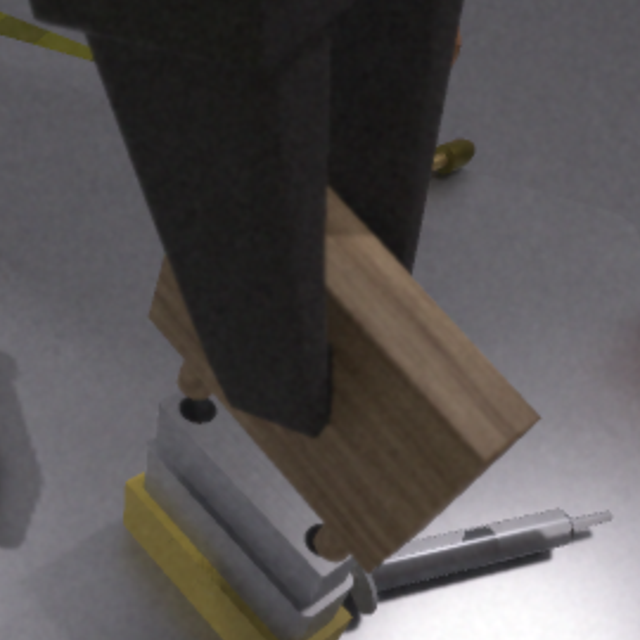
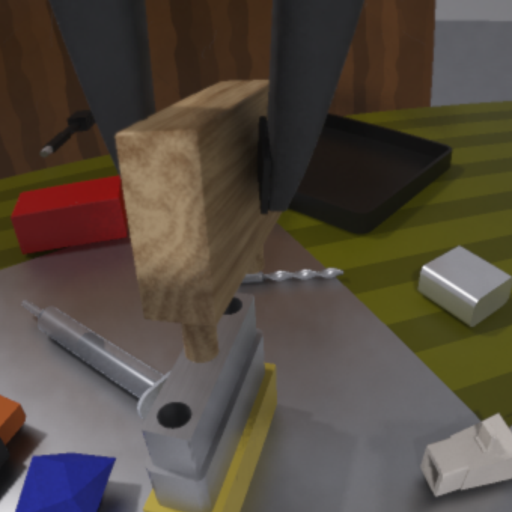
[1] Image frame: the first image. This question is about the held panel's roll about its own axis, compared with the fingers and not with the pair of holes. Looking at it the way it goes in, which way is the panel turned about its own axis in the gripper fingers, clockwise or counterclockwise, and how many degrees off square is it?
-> 18° clockwise
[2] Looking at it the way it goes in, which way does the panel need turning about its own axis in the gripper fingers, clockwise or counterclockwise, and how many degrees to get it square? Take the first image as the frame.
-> 18° counterclockwise
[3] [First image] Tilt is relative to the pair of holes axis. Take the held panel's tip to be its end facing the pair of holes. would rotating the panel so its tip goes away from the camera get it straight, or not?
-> no
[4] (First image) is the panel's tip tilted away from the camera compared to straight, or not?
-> yes
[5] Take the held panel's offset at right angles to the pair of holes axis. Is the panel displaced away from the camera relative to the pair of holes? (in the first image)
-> No
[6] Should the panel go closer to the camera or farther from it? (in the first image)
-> Farther
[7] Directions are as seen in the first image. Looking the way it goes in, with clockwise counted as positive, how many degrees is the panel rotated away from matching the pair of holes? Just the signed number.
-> -2
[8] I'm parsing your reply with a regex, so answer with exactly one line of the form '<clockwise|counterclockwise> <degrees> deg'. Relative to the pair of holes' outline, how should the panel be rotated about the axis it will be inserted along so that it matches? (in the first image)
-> clockwise 2 deg
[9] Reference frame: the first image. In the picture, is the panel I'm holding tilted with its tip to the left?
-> Yes
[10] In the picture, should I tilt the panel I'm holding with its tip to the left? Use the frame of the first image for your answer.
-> No
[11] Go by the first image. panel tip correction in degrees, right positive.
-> 8
